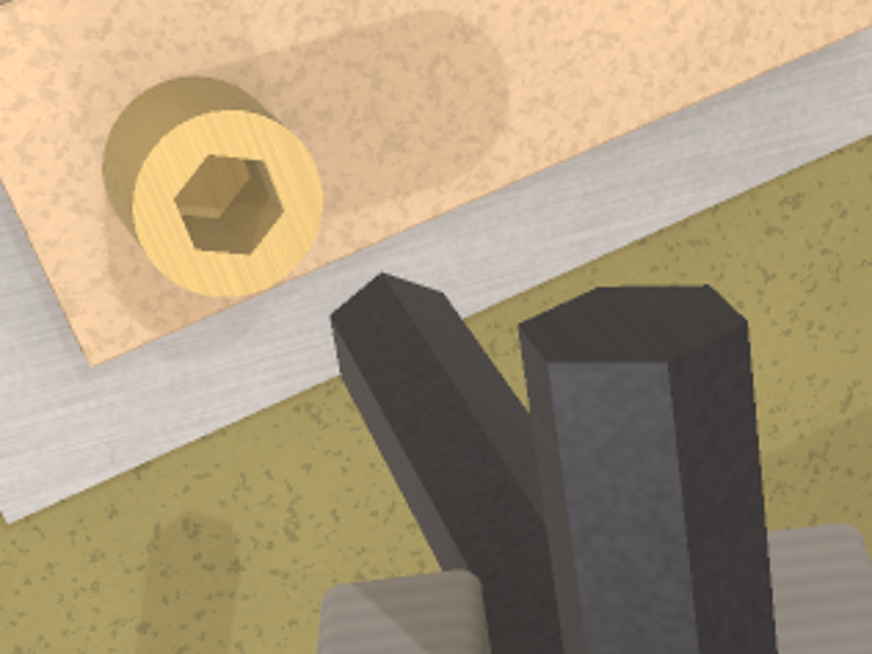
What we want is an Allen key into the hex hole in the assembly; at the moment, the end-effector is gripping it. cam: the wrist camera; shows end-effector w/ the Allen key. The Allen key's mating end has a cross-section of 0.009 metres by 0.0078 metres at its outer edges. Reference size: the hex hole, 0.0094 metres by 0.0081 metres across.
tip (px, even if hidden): (390, 332)
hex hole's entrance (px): (229, 205)
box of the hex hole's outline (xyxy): [176, 155, 281, 254]
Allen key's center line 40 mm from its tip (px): (541, 579)
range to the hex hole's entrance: 19.0 cm
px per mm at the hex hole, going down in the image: 11.7
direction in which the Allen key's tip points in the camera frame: [-0.33, -0.43, 0.84]
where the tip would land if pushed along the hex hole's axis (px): (232, 167)
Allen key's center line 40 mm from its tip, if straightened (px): (627, 579)
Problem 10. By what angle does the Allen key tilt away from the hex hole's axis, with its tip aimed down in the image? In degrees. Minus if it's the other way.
1
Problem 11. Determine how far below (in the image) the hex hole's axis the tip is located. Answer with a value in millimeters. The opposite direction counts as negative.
-3.2
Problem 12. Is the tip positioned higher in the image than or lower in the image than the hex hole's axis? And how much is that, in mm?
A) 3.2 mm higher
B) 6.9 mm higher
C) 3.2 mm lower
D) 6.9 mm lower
A
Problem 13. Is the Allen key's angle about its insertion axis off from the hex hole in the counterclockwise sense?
No.
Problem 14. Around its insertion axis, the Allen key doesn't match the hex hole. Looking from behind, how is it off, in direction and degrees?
Clockwise by 11°
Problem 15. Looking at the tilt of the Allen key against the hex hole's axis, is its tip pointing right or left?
right
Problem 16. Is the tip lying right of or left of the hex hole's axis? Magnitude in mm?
right, 0.6 mm
